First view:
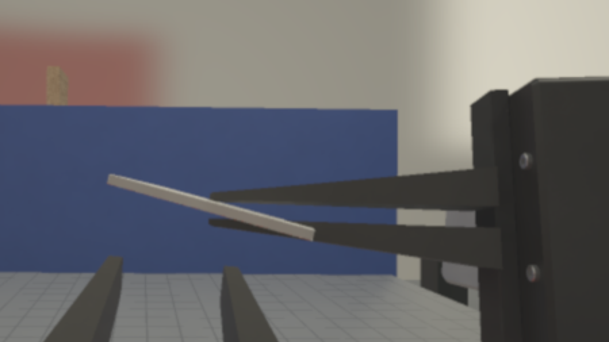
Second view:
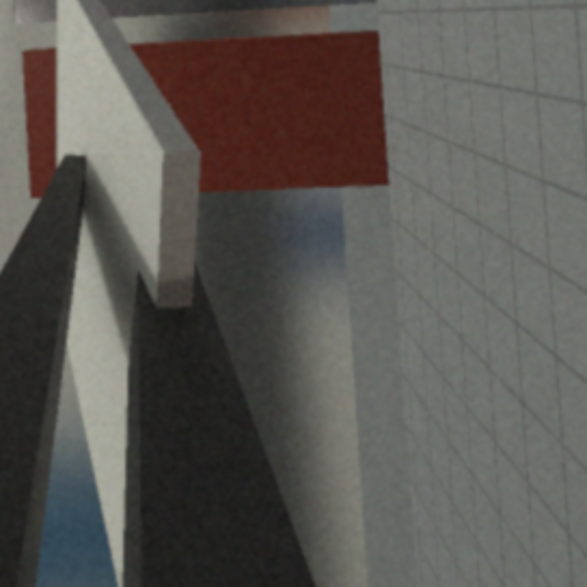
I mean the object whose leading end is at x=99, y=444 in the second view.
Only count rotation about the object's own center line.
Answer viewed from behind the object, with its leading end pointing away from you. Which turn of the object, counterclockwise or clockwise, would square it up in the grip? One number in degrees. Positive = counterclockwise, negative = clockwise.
-14

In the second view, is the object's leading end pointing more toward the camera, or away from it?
away

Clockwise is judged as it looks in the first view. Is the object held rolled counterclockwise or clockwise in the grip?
clockwise
